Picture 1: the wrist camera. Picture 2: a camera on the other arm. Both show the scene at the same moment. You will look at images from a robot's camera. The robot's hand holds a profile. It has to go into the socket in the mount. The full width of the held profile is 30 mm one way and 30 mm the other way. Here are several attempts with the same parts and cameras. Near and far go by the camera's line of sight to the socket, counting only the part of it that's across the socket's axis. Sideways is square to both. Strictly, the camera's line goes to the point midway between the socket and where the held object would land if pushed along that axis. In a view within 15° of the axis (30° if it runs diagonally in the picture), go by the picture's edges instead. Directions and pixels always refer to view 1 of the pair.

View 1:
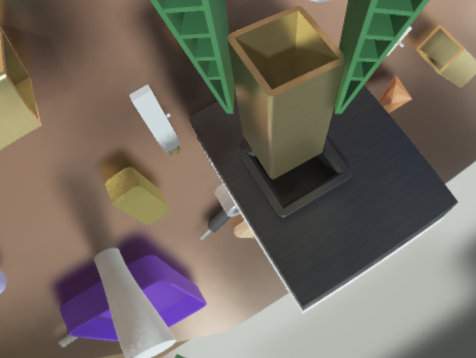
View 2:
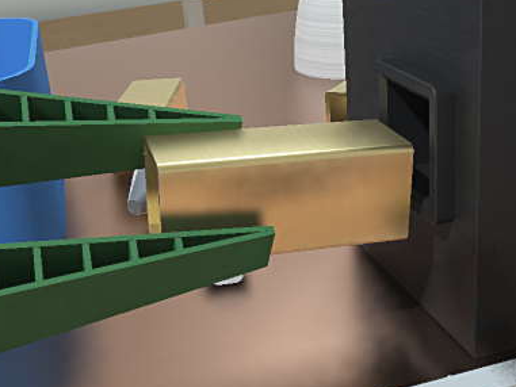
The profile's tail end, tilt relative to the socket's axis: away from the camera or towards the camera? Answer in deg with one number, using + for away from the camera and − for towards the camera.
-3
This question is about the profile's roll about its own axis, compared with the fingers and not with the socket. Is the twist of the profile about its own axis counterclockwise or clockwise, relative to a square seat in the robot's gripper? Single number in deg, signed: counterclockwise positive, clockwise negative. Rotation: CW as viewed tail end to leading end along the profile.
+31
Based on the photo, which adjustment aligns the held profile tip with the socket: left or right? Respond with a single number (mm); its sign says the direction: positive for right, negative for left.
+5.3
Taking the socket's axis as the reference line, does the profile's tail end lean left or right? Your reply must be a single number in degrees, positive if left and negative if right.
-4
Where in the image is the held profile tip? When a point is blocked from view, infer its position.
[282, 141]
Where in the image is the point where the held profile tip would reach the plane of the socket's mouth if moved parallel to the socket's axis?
[282, 145]
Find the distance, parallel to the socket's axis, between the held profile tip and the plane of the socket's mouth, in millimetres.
4.5 mm

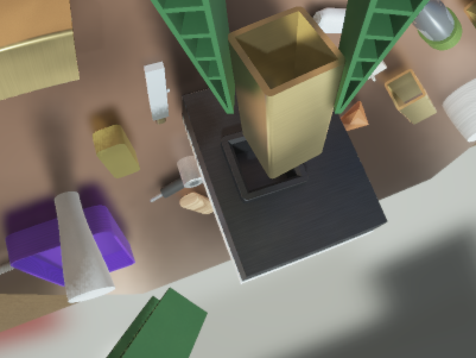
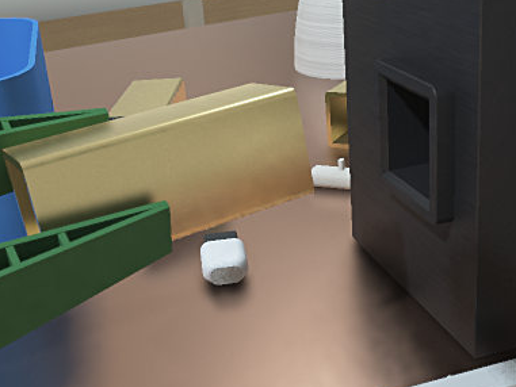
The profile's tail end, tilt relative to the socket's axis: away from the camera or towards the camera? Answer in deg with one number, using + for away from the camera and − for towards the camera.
-4
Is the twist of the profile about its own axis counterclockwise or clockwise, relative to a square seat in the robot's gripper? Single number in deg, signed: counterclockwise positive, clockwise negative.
+30
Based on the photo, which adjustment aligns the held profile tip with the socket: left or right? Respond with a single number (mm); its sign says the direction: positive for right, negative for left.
-4.8
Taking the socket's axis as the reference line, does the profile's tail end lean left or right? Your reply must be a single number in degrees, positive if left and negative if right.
+10
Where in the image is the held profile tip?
[282, 141]
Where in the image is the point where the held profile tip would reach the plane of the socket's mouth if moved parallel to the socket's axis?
[268, 170]
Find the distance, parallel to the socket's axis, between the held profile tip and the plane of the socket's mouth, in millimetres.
38.6 mm

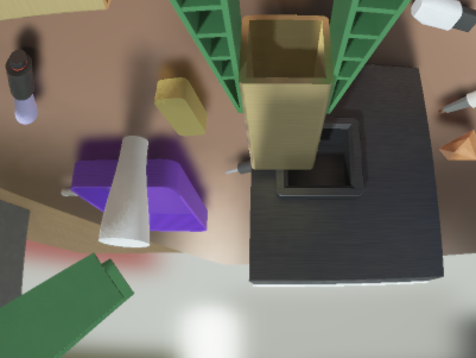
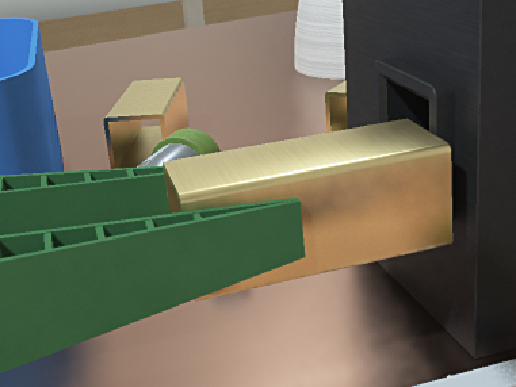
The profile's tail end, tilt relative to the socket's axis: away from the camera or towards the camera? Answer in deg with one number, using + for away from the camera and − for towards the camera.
+1
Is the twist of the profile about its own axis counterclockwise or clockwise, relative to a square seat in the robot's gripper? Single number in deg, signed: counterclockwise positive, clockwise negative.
0
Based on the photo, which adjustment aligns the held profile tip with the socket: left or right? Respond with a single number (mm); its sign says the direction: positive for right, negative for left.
+18.6
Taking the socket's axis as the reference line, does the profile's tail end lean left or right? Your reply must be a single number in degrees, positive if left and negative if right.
-2
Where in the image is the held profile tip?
[282, 141]
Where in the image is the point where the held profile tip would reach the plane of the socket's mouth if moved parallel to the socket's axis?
[282, 142]
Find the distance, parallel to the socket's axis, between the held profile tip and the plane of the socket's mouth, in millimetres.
0.8 mm

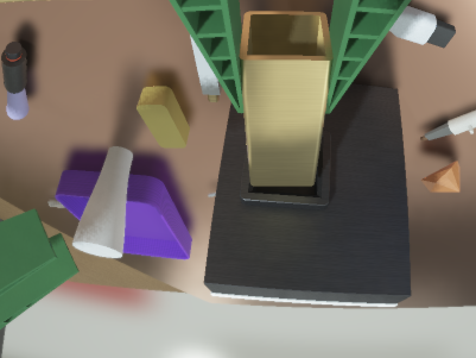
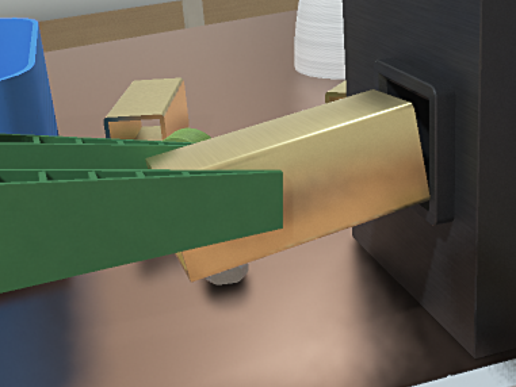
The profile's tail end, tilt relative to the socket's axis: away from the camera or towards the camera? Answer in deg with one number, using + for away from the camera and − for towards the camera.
+8
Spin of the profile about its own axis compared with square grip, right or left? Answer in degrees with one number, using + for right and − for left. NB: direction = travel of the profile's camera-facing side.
0
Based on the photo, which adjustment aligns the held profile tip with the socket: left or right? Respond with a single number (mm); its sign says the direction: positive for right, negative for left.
+2.5
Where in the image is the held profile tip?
[282, 160]
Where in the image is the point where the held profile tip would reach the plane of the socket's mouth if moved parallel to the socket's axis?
[282, 162]
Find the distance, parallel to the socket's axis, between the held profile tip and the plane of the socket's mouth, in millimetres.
2.2 mm

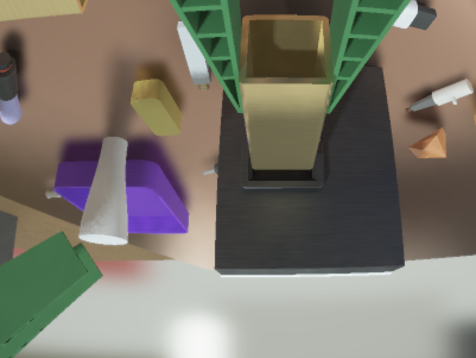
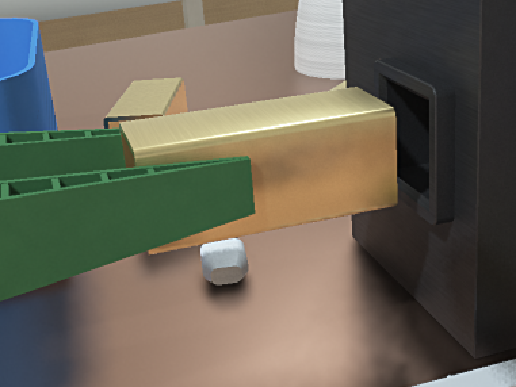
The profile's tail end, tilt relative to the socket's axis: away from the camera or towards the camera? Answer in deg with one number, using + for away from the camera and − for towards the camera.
0
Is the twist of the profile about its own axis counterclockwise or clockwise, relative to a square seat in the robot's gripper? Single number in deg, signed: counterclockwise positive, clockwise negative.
0
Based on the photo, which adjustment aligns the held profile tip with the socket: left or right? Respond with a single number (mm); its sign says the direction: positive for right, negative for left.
0.0
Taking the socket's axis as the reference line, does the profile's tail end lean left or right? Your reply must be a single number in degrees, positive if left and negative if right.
0
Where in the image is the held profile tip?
[282, 141]
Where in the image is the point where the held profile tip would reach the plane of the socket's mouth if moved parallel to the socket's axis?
[282, 149]
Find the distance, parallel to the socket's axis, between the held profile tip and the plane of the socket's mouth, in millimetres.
9.1 mm

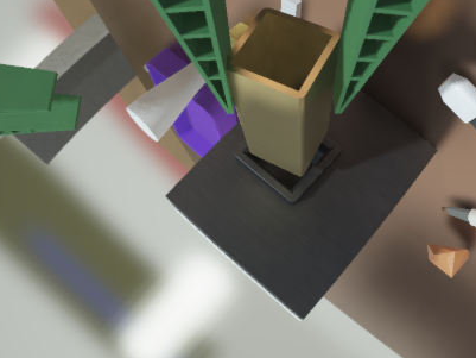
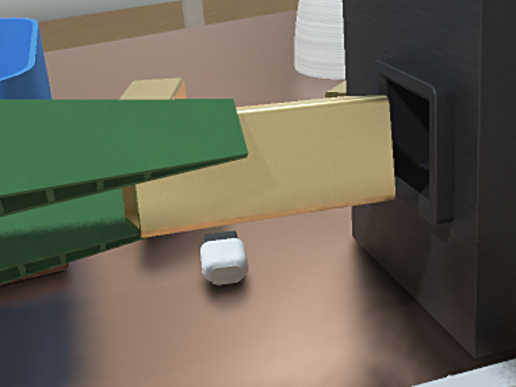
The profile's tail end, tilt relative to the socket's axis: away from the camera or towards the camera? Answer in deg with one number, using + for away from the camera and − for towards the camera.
-2
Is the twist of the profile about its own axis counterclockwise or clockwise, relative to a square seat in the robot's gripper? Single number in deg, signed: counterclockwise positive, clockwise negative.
-28
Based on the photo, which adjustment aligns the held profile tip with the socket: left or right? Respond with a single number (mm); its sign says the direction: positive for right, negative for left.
+0.2
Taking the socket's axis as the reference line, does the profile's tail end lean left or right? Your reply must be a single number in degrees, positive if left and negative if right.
+3
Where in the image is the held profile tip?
[288, 139]
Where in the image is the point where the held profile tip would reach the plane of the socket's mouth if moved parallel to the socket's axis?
[288, 148]
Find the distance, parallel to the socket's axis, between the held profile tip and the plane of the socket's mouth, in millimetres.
11.0 mm
